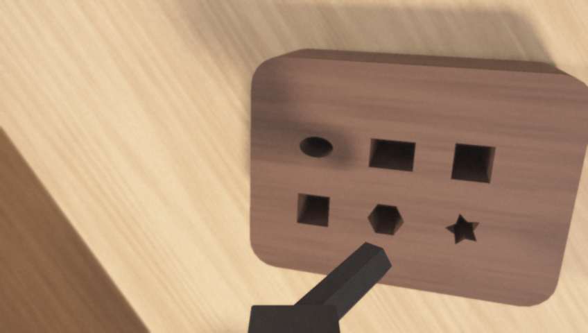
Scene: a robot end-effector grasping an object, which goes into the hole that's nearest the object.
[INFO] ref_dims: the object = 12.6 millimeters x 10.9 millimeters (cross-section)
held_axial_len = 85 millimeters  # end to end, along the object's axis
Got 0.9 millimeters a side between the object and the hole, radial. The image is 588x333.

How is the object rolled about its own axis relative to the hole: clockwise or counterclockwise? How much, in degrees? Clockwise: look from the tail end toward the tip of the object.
2° counterclockwise

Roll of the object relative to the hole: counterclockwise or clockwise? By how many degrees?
2° counterclockwise

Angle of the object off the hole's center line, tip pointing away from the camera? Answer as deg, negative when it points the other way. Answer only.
-14

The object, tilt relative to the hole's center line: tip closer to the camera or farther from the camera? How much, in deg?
14° closer

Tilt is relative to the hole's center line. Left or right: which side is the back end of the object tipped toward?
Left

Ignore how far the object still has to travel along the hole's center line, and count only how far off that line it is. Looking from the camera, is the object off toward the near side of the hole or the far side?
Near side

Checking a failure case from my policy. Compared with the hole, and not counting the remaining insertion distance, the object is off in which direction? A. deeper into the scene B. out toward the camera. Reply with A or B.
B

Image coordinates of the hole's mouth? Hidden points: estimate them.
[385, 219]

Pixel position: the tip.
[375, 258]

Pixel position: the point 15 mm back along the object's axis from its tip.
[348, 283]

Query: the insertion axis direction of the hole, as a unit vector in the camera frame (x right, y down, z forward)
[0.26, -0.28, 0.92]

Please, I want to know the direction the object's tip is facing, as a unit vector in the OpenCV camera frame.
[0.64, -0.38, 0.67]

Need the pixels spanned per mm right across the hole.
2.6

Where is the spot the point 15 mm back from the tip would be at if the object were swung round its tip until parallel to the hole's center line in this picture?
[369, 282]

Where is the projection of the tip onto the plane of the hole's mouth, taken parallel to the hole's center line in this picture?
[387, 207]
